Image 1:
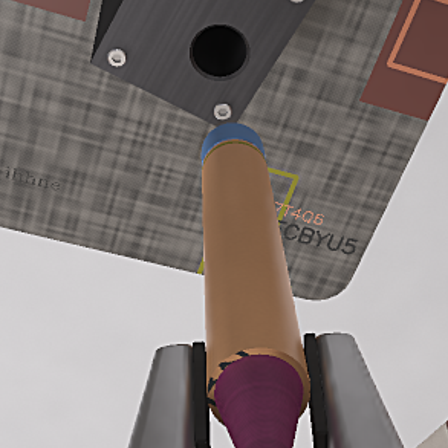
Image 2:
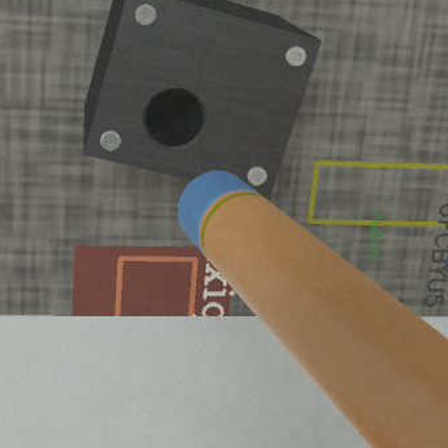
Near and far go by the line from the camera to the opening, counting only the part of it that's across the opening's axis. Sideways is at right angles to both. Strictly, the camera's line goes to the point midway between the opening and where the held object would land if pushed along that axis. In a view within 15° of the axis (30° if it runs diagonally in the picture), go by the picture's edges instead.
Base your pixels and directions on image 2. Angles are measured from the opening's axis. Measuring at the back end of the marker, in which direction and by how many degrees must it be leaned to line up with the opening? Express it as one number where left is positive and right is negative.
+11°
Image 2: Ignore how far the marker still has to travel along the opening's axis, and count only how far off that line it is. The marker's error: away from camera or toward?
Away from the camera.
